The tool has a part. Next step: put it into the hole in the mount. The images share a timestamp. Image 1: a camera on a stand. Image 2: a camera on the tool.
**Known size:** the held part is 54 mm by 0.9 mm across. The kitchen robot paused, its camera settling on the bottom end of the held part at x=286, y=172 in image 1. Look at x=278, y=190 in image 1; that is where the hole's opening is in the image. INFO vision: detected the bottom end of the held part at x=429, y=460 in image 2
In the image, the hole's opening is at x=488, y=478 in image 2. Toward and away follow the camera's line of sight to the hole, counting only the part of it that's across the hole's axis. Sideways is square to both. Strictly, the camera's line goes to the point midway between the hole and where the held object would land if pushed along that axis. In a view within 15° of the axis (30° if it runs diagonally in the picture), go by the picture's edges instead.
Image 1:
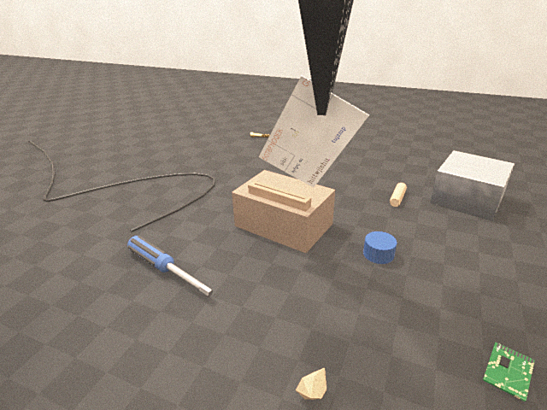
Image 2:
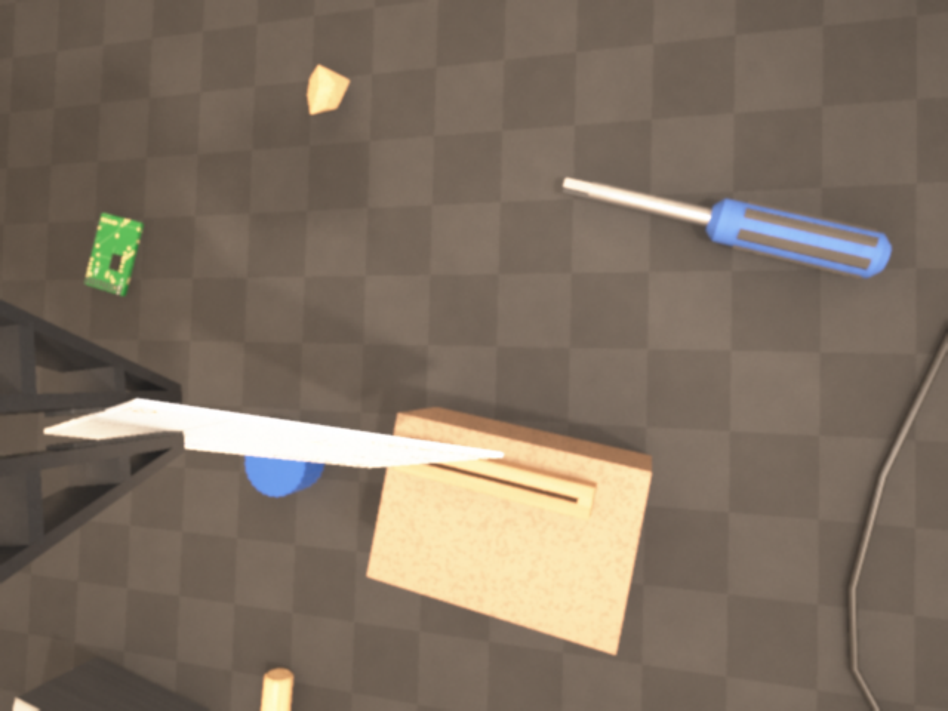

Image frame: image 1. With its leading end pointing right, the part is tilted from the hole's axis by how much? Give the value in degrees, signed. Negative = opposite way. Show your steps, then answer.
Leading end at x=286, y=172
50 mm back along its center line: x=312, y=131
If it were straight, that would be at x=286, y=115
The difference has a component of 25.3 px right
At about 1.3 px/mm, that's 25.3 / 1.3 = 19.5 mm
Its back end leans asin(19.5 / 50) = 23° that way, so its leading end points left
Final answer: -23
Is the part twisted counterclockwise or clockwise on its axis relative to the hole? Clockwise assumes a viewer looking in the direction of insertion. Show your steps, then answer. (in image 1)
Across its leading end, its midline runs from x=260, y=157 to x=312, y=186
Matched to the hole, that would run from x=264, y=153 to x=308, y=191
So it's rolled about 17° counterclockwise
Final answer: counterclockwise
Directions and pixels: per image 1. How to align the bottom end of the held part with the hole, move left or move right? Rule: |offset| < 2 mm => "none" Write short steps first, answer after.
Leading end at x=286, y=172, hole at x=278, y=190
Gap along the axis ≈ 24.7 mm
Pushed straight in, it lands at x=286, y=197
Its miss has a component of 7.7 px right
Scale that way ≈ 1.1 px/mm
Offset = 7.7 / 1.1 = 7.0 mm
Final answer: left
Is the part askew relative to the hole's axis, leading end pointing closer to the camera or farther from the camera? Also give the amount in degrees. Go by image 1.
22° farther
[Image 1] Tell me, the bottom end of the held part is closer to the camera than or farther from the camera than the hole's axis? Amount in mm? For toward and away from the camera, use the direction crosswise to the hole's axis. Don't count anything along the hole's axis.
11.4 mm closer
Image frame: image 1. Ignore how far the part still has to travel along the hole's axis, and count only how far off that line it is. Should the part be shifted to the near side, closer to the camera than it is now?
No
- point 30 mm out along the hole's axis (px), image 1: x=278, y=161
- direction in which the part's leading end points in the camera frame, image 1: [-0.37, 0.55, 0.75]
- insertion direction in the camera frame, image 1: [0.02, 0.85, 0.53]
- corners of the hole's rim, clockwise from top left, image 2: x=409, y=455, x=575, y=497, x=574, y=503, x=408, y=460
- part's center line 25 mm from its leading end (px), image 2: x=354, y=451
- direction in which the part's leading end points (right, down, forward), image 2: [0.70, 0.21, 0.68]
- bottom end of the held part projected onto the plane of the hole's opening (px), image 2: x=455, y=450
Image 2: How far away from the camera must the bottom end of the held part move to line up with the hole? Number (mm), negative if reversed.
-5.6
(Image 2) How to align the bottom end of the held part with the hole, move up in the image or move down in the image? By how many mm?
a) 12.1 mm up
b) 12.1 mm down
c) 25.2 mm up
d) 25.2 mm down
b
